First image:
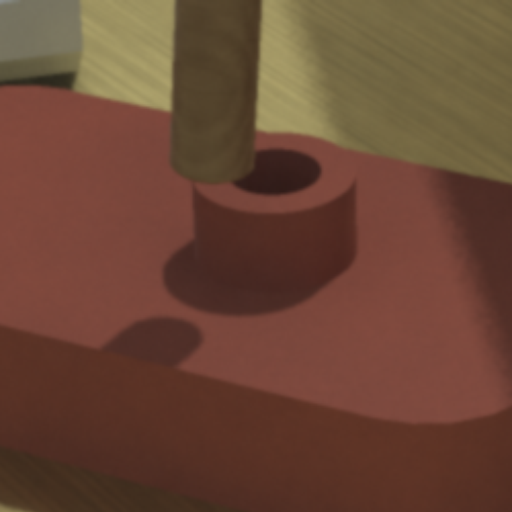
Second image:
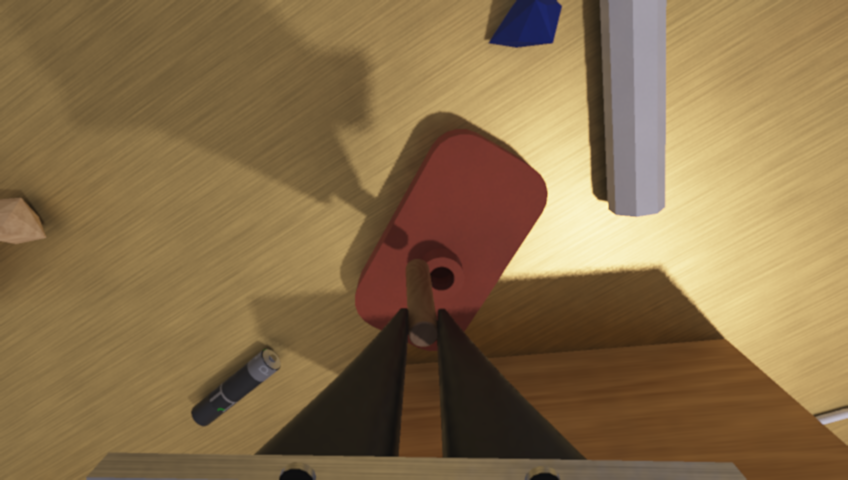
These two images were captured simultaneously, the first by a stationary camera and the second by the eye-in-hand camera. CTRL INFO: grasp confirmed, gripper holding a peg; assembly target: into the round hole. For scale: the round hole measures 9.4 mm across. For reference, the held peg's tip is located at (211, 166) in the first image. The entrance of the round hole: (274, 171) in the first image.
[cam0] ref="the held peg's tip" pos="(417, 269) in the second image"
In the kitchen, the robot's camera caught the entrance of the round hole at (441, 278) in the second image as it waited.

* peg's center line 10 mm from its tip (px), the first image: (215, 70)
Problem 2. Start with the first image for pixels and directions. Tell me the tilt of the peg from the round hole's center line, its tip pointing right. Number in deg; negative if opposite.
-4.1
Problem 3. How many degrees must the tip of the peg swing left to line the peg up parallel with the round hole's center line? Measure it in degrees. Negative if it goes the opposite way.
-4.1
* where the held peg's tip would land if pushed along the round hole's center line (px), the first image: (213, 219)
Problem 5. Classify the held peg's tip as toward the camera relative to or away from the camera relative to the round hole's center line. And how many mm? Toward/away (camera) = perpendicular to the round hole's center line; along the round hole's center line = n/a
toward, 8.9 mm
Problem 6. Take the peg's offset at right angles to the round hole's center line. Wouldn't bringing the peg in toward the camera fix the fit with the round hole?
No
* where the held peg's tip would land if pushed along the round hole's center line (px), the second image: (417, 262)
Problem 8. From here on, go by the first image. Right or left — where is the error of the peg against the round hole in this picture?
Left
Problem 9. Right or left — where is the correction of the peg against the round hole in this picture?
Right
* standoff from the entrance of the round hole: 5.8 mm
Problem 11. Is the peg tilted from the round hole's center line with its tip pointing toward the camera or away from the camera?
toward
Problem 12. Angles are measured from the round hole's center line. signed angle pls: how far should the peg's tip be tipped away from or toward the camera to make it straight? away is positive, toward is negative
+2.0°
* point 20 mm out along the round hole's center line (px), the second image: (445, 304)
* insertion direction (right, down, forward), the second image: [-0.03, -0.34, 0.94]
